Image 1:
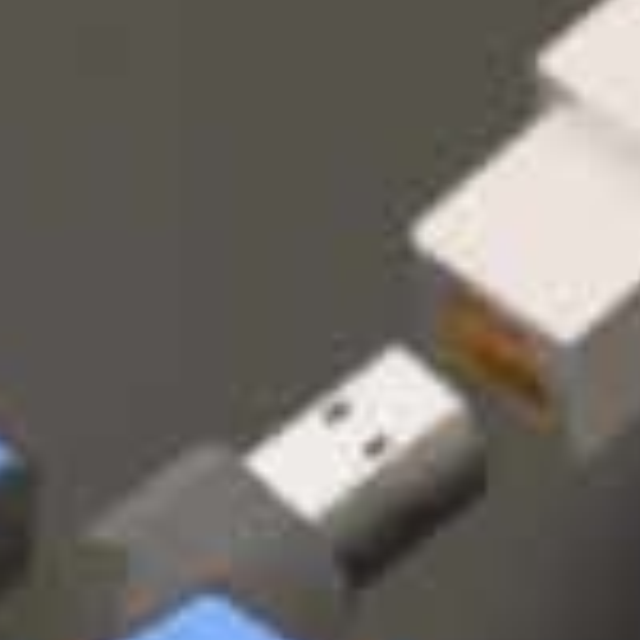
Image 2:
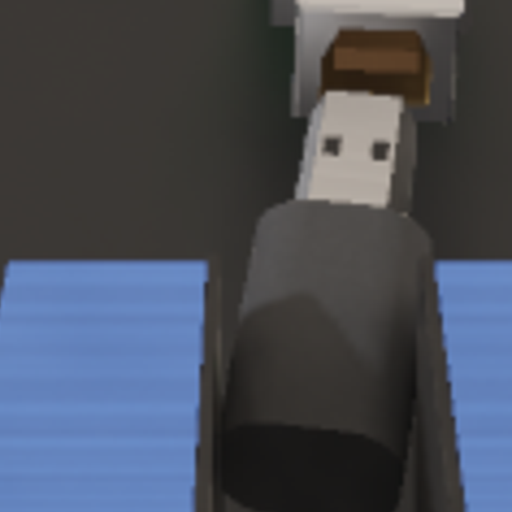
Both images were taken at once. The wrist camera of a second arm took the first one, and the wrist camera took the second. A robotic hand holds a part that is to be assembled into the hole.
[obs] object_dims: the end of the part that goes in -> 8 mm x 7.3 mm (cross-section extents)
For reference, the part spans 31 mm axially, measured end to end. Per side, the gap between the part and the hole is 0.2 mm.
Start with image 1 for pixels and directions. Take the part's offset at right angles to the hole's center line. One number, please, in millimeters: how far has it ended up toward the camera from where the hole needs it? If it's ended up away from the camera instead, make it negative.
-2 mm
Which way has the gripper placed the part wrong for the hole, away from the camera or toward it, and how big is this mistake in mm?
Away from the camera, 2 mm.
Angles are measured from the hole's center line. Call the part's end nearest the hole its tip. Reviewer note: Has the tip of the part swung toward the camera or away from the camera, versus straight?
The tip has swung 6° toward the camera.
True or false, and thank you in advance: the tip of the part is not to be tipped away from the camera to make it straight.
False
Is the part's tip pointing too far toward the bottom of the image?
Yes
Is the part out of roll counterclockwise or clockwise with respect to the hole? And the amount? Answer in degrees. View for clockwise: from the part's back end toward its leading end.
counterclockwise, 2 degrees
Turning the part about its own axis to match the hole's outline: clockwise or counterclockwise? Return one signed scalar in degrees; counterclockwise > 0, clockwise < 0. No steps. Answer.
-2
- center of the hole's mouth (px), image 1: (494, 352)
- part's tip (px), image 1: (439, 411)
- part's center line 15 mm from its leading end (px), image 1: (242, 562)
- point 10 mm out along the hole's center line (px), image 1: (376, 457)
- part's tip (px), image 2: (364, 125)
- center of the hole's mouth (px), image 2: (376, 67)
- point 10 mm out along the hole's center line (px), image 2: (376, 161)
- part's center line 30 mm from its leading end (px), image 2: (311, 456)
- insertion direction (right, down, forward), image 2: [0.03, -0.63, 0.78]
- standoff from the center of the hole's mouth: 4 mm
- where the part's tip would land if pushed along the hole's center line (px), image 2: (364, 88)
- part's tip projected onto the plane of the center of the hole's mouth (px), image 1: (486, 370)
